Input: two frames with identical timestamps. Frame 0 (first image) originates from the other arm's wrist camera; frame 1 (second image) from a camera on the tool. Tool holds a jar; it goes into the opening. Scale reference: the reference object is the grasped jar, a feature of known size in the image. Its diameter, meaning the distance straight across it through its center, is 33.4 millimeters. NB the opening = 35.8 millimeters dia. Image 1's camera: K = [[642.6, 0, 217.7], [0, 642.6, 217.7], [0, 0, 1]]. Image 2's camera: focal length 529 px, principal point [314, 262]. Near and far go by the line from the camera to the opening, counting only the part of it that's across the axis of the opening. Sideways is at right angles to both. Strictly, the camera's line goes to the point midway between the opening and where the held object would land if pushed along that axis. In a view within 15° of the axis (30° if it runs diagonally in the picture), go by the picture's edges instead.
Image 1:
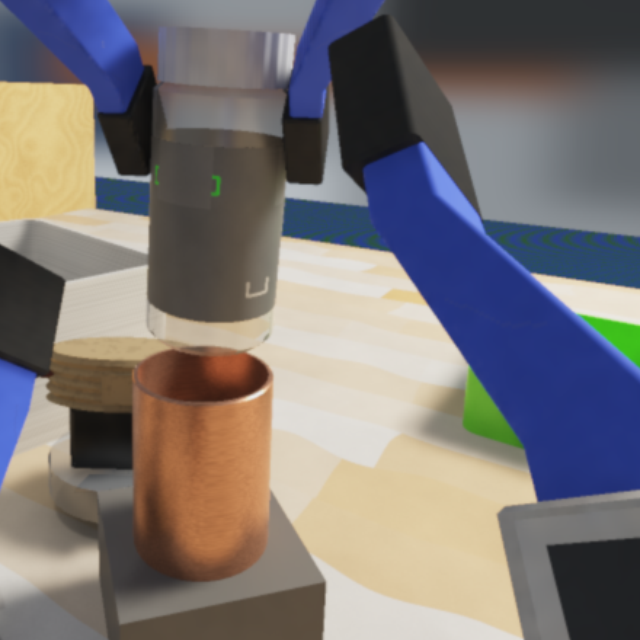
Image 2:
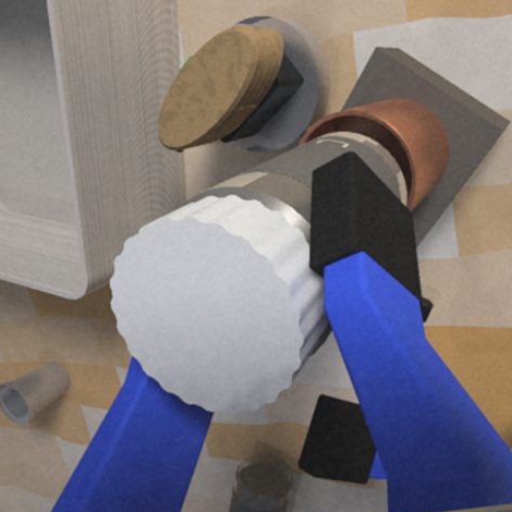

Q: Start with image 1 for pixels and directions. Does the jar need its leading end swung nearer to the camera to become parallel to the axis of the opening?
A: Yes

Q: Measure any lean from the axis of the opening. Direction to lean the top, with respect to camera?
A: Away from the camera.

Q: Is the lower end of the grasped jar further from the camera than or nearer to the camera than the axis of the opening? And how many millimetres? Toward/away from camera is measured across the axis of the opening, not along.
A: Nearer, 3.3 mm

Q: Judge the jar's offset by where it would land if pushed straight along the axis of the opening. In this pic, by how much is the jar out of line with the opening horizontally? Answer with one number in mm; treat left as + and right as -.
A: -1.4 mm

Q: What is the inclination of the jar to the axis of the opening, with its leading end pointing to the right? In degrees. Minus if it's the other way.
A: -2.3

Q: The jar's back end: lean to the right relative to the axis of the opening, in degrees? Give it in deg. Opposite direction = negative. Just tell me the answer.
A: 2.3
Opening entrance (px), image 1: [203, 371]
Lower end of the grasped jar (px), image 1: [209, 330]
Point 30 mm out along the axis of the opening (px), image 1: [204, 265]
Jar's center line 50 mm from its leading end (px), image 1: [220, 141]
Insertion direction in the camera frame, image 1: [-0.02, 0.98, 0.19]
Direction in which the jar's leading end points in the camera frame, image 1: [-0.06, 0.97, 0.25]
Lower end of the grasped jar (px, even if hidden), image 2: [346, 193]
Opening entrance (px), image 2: [351, 178]
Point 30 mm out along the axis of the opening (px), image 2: [309, 201]
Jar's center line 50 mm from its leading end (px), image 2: [272, 258]
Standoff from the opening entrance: 13.1 mm
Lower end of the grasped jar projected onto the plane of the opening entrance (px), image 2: [362, 183]
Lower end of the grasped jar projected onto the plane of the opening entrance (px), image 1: [208, 376]
